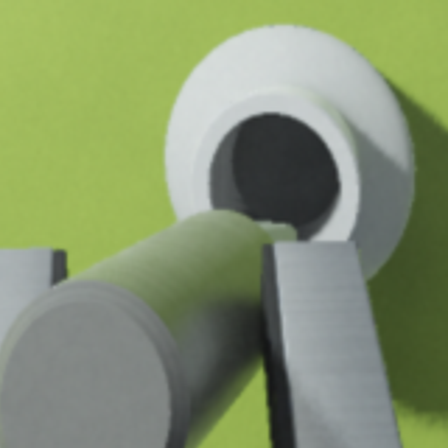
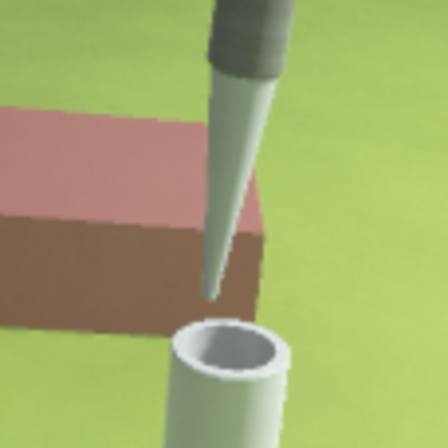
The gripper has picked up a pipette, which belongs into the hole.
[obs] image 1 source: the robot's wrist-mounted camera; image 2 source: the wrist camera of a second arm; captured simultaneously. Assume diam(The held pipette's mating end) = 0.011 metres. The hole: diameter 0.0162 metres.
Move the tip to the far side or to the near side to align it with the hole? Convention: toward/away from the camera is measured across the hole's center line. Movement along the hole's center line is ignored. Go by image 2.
near side

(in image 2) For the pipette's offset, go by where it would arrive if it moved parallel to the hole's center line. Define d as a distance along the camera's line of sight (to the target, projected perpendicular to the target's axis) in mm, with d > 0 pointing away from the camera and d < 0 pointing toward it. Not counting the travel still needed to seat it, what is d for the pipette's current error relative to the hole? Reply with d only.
1.0

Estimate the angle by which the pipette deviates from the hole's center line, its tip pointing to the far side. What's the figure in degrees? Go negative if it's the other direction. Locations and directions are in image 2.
-5

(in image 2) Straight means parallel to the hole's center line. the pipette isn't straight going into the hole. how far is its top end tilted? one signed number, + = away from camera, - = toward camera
+5°

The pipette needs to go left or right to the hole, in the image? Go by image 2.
Right

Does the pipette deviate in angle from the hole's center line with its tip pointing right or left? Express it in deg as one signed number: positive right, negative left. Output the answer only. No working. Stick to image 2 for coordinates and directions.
-3
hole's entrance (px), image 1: (274, 186)
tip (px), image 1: (287, 235)
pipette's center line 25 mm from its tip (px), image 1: (250, 266)
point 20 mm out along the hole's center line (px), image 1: (266, 201)
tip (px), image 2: (208, 297)
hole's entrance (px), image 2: (230, 347)
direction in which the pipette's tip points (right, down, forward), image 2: [-0.19, 0.90, 0.40]
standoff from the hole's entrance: 8.7 mm
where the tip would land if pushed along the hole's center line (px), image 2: (204, 341)
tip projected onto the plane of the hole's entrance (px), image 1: (290, 227)
